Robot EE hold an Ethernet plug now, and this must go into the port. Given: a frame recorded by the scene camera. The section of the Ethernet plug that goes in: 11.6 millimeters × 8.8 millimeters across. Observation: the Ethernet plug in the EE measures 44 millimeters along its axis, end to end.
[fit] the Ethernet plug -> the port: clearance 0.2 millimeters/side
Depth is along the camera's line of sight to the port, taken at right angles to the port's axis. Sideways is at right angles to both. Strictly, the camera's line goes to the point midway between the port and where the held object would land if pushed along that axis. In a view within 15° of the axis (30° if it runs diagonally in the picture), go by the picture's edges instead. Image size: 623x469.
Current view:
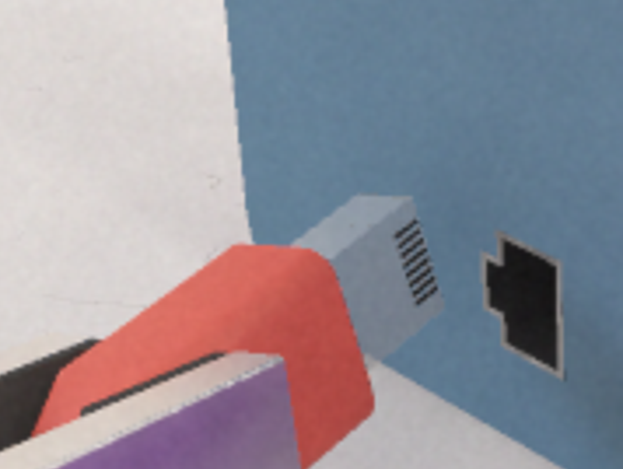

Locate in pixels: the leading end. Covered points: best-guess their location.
(403, 249)
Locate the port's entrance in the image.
(530, 304)
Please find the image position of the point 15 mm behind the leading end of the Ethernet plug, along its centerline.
(304, 328)
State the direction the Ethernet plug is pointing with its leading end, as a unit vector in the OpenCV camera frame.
[0.58, -0.44, 0.69]
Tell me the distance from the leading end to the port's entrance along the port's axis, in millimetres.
7.1 mm
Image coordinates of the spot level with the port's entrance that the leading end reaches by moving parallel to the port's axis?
(457, 219)
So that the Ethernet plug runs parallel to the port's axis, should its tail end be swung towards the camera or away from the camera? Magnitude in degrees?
Away, 8 deg
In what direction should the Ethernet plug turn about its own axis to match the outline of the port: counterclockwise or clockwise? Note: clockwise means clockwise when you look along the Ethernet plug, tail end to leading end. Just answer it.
Clockwise
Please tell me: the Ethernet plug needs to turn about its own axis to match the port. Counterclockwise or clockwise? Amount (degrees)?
Clockwise, 16 deg
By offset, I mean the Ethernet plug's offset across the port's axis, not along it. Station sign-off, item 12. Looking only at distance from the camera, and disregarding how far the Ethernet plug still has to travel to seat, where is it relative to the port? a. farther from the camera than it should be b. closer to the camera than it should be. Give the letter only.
a
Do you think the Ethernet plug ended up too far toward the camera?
No
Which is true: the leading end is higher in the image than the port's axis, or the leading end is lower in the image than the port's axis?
Higher
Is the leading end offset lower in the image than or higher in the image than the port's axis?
Higher
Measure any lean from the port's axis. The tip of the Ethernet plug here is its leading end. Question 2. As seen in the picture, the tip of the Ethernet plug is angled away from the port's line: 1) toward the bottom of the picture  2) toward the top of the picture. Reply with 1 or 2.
2
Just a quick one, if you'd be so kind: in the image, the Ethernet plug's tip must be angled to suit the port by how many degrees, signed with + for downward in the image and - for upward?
+7°
